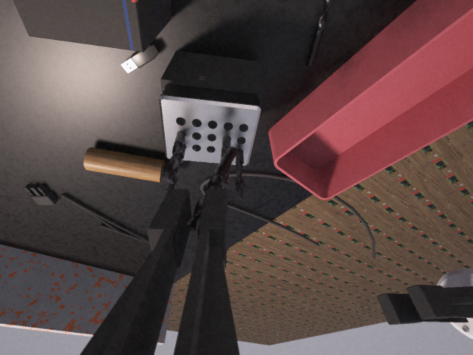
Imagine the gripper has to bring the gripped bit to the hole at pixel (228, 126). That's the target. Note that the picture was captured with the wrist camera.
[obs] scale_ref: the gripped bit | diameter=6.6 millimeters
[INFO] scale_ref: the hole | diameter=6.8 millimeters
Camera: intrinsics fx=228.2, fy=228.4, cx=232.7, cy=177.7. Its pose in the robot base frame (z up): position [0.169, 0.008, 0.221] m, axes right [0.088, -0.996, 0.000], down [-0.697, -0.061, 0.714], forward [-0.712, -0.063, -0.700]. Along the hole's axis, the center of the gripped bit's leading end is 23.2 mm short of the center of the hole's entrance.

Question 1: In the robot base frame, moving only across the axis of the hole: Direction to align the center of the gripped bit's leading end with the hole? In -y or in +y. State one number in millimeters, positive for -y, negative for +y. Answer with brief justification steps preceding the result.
Move right ≈ -3.3 mm, along [0.07, -1.00, 0.00]
Move away from the camera ≈ -2.5 mm, along [-1.00, -0.07, 0.00]
y: -3.3 × -1.0 + -2.5 × -0.07 = 3.5 mm
So: -3.5
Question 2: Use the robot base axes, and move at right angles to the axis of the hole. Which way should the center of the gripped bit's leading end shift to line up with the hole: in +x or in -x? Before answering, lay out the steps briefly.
Move right ≈ -3.3 mm, along [0.07, -1.00, 0.00]
Move away from the camera ≈ -2.5 mm, along [-1.00, -0.07, 0.00]
x: -3.3 × 0.07 + -2.5 × -1.0 = 2.3 mm
So: +x
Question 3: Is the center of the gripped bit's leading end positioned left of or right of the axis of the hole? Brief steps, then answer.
Leading end at (232, 150), hole at (228, 126)
Gap along the axis ≈ 23.2 mm
Pushed straight in, it lands at (232, 129)
Its miss has a component of 4.6 px right
Scale that way ≈ 1.41 px/mm
Offset = 4.6 / 1.41 = 3.3 mm
So: Right
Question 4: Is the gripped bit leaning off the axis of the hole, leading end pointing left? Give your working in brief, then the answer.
Leading end at (232, 150)
50 mm back along its center line: (201, 208)
If it were straight, that would be at (232, 214)
The difference has a component of 31.8 px left
At about 2.05 px/mm, that's 31.8 / 2.05 = 15.5 mm
Its rear end leans asin(15.5 / 50) = 18° that way, so its leading end points right
So: No
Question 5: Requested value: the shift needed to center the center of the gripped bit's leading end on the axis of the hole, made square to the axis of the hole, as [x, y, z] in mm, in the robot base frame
[2.3, 3.4, 0.0]
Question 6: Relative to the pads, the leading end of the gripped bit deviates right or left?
Right
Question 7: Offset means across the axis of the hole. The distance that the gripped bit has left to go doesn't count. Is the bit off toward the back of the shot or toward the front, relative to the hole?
Toward the back
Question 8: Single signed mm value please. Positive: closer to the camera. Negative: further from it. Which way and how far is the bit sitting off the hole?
-2.5
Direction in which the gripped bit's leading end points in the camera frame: [0.31, -0.66, 0.68]
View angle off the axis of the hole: 33 degrees
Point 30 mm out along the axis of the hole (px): (227, 153)
